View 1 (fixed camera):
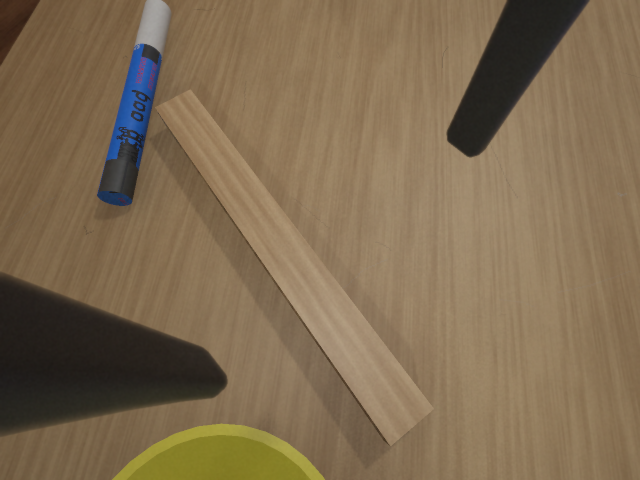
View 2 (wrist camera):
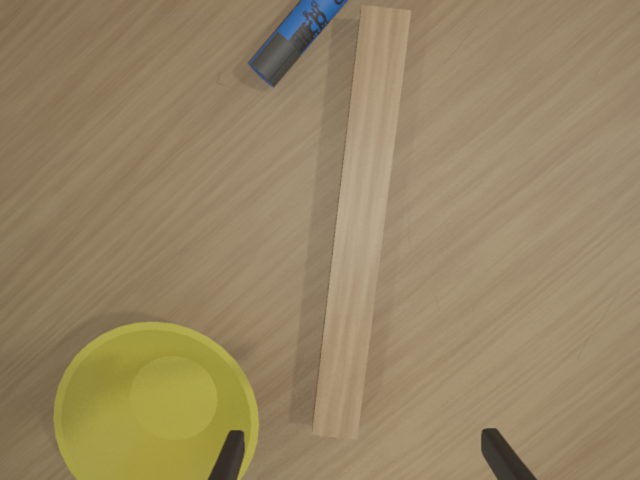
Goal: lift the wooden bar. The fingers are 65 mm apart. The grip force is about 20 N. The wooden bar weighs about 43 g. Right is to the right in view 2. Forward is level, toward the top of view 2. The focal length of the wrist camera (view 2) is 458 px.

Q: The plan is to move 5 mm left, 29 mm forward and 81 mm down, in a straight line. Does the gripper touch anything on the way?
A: No.
